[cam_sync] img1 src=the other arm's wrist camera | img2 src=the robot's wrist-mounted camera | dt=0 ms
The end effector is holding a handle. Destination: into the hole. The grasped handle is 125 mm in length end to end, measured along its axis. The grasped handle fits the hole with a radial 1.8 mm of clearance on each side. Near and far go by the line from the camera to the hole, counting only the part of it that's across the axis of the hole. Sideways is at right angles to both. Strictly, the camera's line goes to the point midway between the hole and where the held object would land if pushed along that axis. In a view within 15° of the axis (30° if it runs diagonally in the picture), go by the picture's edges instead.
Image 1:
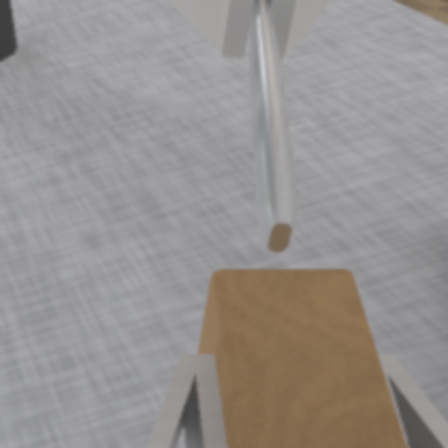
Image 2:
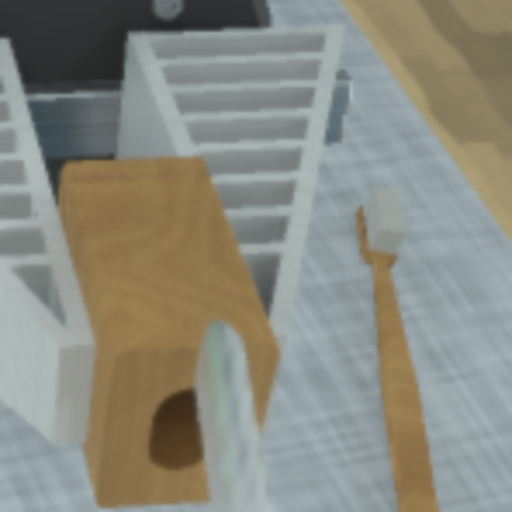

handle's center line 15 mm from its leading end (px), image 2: (229, 432)
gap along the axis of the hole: 2.8 mm
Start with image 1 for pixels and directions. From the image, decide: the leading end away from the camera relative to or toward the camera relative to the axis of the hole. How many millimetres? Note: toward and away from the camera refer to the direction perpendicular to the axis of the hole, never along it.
14.2 mm toward
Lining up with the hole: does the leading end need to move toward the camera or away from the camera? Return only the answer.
away
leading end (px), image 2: (215, 339)
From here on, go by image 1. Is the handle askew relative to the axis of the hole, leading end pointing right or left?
left
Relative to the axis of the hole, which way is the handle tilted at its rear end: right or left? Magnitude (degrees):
5 degrees right
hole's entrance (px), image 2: (183, 430)
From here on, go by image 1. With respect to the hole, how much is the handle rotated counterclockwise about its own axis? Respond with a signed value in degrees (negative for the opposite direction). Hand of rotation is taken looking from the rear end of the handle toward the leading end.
1
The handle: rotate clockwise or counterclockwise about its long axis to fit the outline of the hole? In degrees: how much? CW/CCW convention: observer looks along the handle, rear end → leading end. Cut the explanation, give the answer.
1 degree clockwise
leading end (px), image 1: (279, 237)
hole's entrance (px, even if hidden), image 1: (268, 327)
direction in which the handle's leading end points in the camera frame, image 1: [-0.11, 0.72, -0.69]
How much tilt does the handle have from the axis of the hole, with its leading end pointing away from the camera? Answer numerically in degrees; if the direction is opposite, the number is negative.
-4
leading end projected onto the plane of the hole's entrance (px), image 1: (283, 252)
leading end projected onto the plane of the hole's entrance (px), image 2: (209, 324)
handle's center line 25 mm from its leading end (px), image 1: (270, 135)
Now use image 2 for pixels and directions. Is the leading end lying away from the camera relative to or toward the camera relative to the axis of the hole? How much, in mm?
13.3 mm toward
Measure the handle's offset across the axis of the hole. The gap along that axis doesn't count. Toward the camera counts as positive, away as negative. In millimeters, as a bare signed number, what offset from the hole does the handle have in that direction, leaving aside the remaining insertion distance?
13.3
